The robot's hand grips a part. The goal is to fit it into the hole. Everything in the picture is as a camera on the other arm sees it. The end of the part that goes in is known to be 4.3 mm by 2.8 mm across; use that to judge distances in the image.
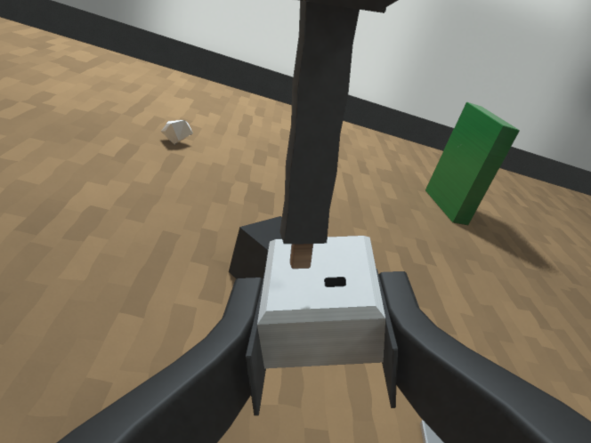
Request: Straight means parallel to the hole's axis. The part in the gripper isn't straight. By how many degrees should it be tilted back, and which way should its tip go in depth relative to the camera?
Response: 4.5°, tip away from the camera

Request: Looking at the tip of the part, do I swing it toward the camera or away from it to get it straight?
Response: Away

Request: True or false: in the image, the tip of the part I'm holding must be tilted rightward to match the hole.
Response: True

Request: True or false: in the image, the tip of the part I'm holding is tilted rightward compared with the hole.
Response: False

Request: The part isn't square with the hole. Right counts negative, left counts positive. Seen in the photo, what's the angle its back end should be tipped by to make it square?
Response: 9.2°

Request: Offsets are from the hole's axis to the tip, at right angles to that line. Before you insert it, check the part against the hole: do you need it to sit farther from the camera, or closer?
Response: Farther

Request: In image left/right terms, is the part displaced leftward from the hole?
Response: Yes

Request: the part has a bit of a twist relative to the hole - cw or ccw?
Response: ccw
